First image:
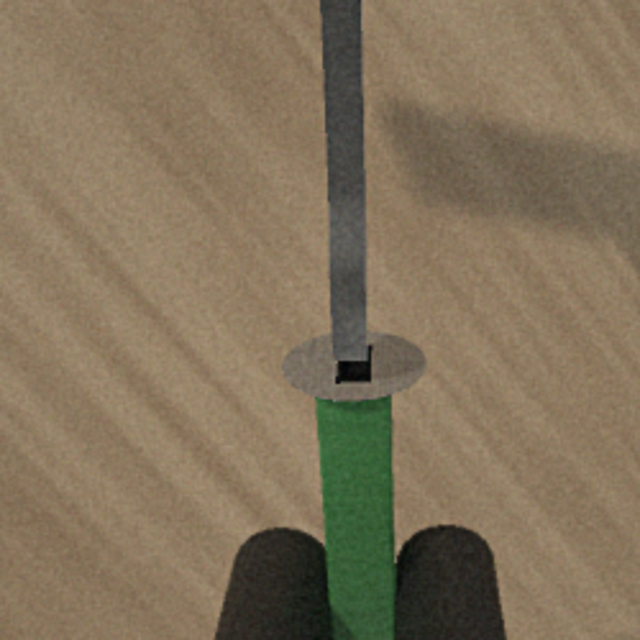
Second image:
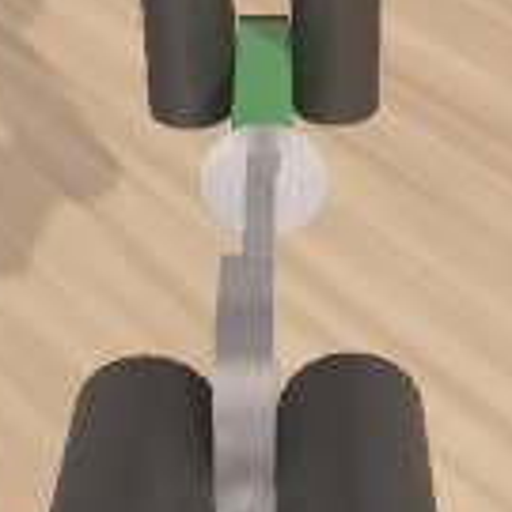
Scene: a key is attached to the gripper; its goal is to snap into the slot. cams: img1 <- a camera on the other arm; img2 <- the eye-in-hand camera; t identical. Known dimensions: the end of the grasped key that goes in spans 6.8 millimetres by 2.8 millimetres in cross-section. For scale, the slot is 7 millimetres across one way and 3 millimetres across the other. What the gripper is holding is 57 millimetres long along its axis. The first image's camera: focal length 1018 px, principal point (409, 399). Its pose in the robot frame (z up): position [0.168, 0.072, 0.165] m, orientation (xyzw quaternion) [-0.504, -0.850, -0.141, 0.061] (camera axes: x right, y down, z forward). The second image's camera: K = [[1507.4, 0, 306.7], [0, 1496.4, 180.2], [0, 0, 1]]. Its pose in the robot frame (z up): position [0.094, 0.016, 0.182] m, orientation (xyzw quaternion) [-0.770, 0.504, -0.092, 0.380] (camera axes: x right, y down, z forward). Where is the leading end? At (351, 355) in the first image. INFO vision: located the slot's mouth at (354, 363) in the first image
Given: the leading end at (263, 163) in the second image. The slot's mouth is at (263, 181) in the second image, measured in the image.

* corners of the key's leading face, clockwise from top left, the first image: (335, 350), (367, 350), (367, 361), (334, 361)
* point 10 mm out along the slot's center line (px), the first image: (349, 258)
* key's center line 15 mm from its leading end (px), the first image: (346, 183)
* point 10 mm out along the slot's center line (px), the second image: (263, 225)
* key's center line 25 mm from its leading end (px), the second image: (257, 288)
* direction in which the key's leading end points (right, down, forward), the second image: [-0.01, -0.43, 0.90]
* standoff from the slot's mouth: 0.3 cm
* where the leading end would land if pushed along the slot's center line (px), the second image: (263, 153)
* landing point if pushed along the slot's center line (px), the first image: (352, 381)

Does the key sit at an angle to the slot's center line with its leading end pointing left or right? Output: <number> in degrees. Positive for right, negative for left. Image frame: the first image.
-1

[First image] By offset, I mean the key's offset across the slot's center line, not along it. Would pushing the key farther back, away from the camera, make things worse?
No

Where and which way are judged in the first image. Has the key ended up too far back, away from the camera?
No

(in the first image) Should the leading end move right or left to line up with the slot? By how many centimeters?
0.0 cm

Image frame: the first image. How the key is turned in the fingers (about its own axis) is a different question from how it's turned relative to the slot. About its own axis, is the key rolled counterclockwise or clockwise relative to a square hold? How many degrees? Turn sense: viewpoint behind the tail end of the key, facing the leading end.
0 degrees
